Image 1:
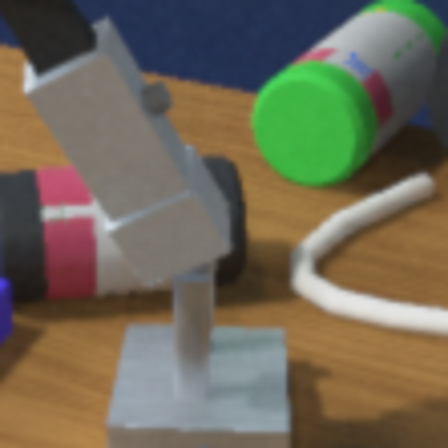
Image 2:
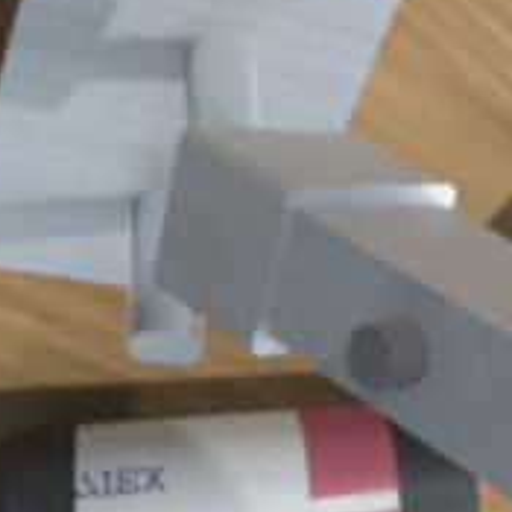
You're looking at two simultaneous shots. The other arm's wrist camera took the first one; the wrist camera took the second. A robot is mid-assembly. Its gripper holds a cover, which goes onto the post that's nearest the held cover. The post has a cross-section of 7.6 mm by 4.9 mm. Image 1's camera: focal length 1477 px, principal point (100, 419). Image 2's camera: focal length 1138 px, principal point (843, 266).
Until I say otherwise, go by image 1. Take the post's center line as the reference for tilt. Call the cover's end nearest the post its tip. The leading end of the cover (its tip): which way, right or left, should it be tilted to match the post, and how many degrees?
Left, 27.2°

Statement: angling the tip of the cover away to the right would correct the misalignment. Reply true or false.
false

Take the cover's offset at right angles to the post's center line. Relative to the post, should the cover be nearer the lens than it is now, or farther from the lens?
Farther

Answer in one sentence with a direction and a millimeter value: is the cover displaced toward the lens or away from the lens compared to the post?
It is displaced 4.6 mm toward the lens.

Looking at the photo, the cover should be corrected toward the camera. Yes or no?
No

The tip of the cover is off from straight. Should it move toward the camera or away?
toward

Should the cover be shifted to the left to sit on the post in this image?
No

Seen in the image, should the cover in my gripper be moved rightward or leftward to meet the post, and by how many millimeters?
Rightward, 1.5 mm

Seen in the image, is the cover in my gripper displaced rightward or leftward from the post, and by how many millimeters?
Leftward, 1.5 mm
